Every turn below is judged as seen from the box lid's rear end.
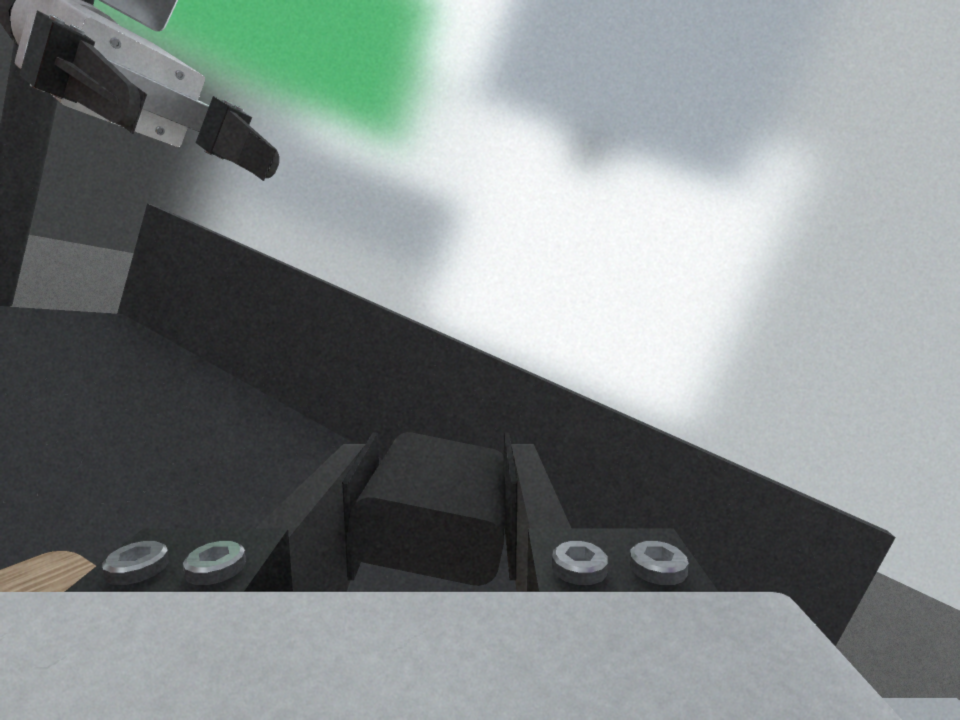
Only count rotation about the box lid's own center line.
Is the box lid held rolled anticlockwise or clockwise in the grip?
clockwise
